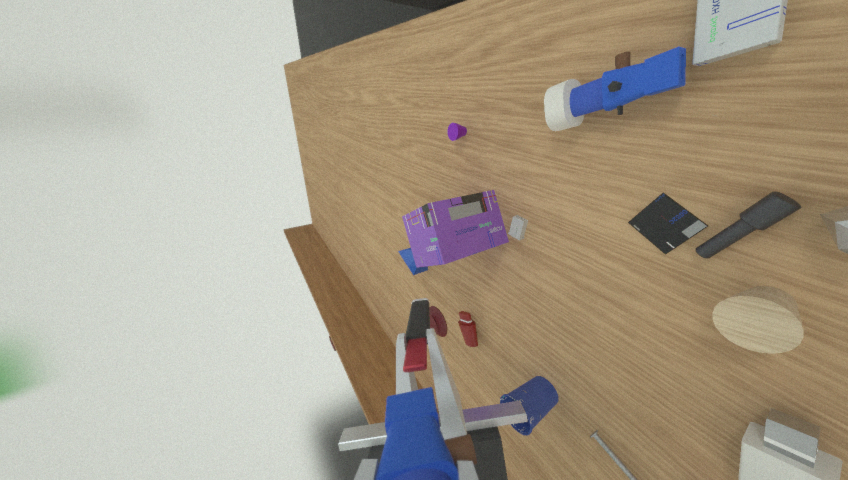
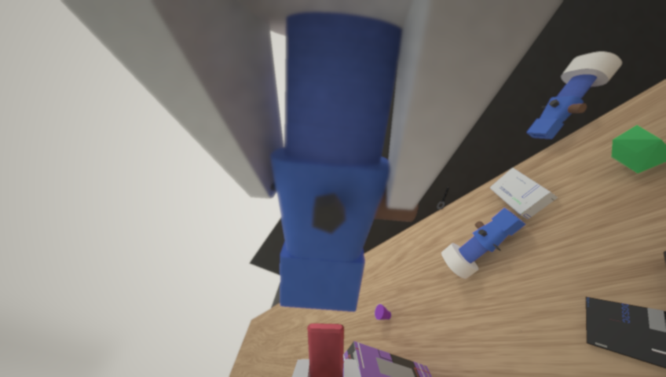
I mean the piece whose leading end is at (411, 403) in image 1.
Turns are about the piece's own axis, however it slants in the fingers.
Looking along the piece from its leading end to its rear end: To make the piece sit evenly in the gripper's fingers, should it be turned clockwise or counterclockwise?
Counterclockwise
